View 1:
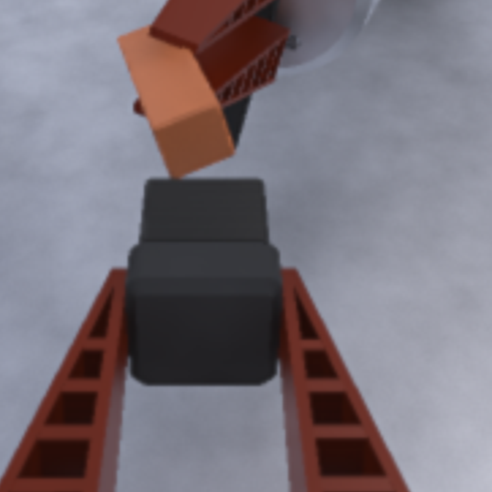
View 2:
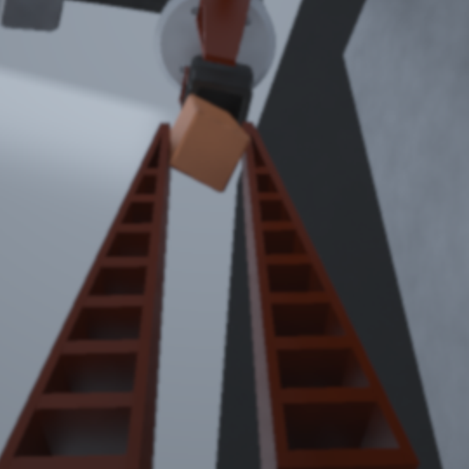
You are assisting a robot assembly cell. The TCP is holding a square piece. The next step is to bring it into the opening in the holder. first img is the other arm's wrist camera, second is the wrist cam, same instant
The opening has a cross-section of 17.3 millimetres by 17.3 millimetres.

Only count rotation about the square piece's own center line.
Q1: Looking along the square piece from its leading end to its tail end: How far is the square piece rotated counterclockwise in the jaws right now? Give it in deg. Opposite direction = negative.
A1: +28

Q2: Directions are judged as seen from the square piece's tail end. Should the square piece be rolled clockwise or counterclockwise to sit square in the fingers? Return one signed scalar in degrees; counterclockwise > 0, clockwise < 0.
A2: +28

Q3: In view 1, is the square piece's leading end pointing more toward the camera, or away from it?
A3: Toward
